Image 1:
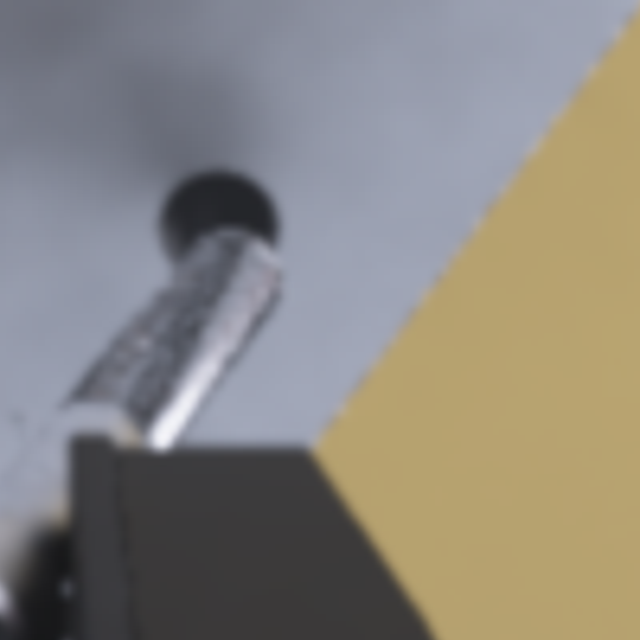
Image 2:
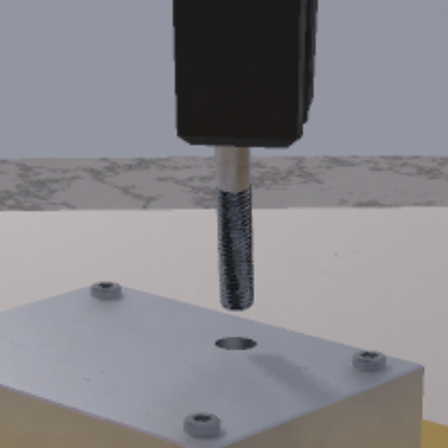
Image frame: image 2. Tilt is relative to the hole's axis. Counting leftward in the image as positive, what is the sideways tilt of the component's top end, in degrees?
2°

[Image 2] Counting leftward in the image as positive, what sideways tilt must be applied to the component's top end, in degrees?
-2°

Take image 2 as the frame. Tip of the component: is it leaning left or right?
Right.

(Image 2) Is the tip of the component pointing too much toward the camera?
No
